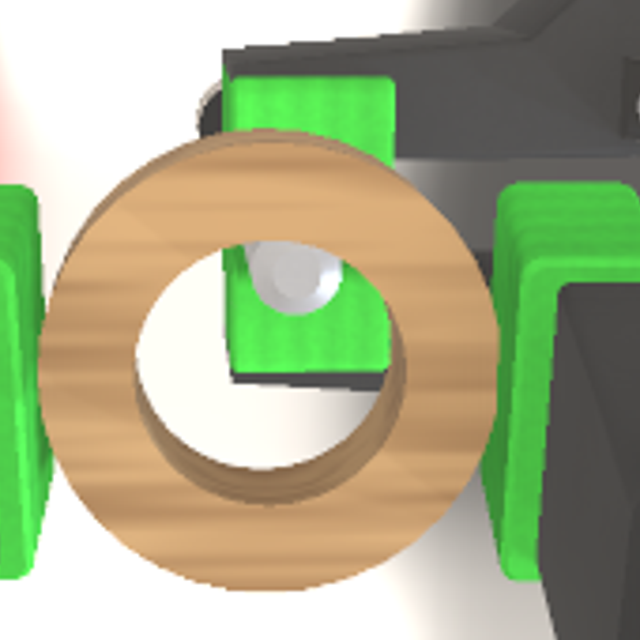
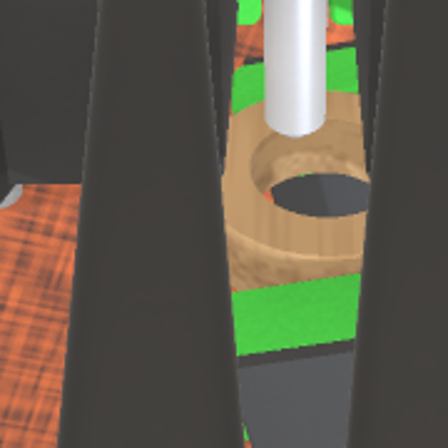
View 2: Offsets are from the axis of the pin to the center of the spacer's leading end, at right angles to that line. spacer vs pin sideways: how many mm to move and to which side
4 mm, left

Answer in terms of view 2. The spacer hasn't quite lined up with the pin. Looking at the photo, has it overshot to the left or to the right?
It has overshot to the right.

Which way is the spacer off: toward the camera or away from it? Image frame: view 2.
Away from the camera, 3 mm.

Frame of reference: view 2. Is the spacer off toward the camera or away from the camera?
away from the camera

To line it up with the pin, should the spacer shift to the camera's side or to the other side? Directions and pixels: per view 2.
the camera's side
